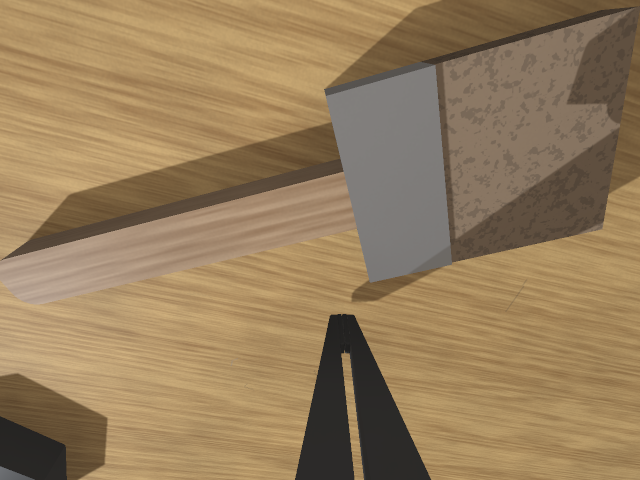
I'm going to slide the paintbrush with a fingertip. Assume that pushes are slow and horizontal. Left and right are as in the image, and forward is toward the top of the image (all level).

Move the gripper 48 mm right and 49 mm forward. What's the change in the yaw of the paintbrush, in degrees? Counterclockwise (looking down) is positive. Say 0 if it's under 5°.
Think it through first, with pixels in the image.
The push goes from (341, 318) to (504, 194).
In the image, it goes mostly right.
The center of mass is at (356, 191).
The push's line passes below the center of mass.
Pushing right, below the center of mass, turns it counterclockwise.
Answer: 10
